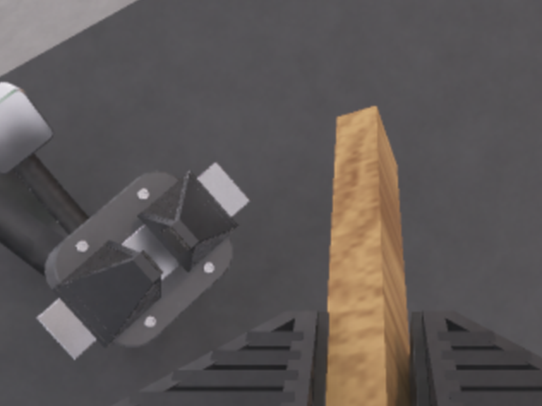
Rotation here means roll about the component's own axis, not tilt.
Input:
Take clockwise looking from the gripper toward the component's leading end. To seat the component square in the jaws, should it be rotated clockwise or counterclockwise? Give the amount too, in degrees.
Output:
clockwise, 18 deg

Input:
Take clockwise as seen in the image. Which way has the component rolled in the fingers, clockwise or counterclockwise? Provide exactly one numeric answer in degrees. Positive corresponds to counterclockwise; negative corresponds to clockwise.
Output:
18
